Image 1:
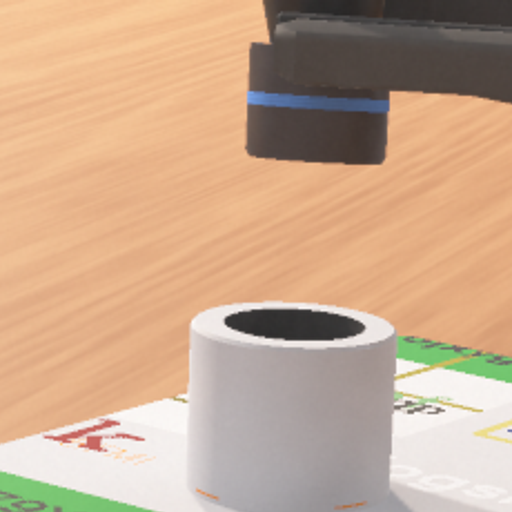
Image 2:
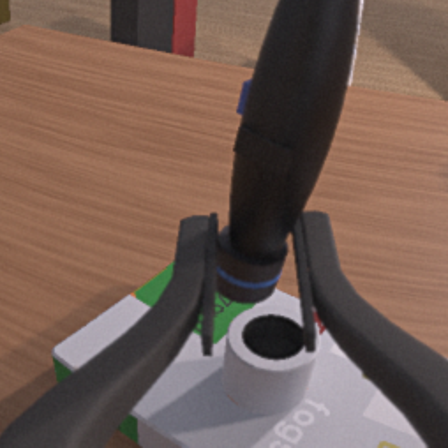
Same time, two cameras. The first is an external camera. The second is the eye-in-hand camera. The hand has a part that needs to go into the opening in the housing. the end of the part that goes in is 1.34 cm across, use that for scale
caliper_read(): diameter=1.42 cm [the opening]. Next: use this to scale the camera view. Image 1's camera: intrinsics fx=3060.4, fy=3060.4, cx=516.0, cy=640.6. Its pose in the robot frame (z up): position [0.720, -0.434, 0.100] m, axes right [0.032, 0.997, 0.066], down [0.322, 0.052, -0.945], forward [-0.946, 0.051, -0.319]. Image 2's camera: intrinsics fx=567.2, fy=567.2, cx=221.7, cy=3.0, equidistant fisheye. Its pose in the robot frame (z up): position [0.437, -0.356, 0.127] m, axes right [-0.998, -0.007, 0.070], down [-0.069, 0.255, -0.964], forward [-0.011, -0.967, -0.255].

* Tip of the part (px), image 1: (315, 159)
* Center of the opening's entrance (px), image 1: (294, 324)
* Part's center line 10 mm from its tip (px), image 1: (320, 52)
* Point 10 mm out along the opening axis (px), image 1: (299, 225)
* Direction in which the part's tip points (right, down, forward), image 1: [-0.06, 0.98, 0.19]
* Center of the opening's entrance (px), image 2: (274, 336)
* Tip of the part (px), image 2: (241, 282)
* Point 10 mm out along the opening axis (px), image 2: (279, 305)
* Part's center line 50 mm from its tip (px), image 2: (308, 49)
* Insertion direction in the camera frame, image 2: [-0.07, 0.96, 0.25]
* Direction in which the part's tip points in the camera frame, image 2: [-0.20, 0.95, 0.25]
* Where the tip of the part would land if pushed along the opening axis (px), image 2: (234, 340)
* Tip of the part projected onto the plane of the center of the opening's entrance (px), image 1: (307, 345)

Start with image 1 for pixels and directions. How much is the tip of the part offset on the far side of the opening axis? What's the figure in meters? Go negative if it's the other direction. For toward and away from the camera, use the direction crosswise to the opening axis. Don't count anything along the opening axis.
-0.0088

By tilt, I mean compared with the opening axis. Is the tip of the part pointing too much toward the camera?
Yes
